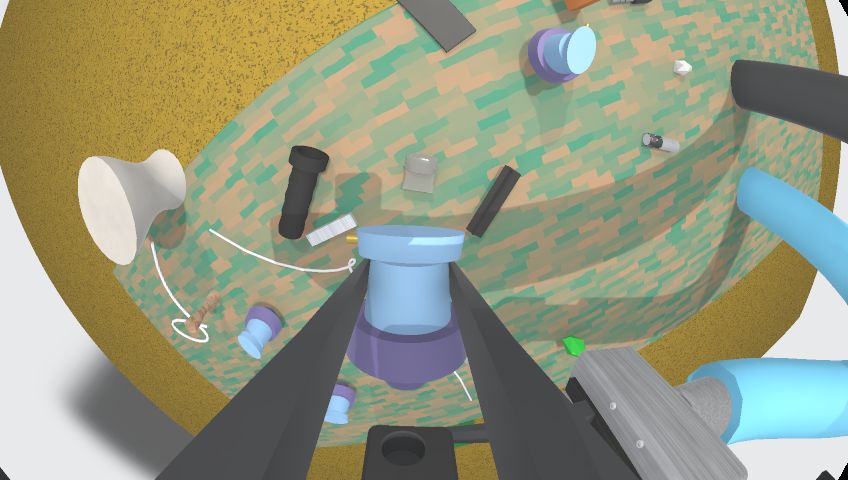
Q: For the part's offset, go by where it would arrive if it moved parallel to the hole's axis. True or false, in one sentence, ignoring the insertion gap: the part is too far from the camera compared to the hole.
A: True, it is too far from the camera.
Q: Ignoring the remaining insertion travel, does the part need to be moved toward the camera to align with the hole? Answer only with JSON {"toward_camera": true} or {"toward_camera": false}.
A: {"toward_camera": true}
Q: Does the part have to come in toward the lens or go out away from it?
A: in
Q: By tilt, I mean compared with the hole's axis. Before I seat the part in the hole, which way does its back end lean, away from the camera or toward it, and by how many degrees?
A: Away from the camera, by 2 degrees.
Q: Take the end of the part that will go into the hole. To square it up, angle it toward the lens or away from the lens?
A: Away from the lens
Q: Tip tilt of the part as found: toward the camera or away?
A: As found, the tip is tilted 2° toward the camera.
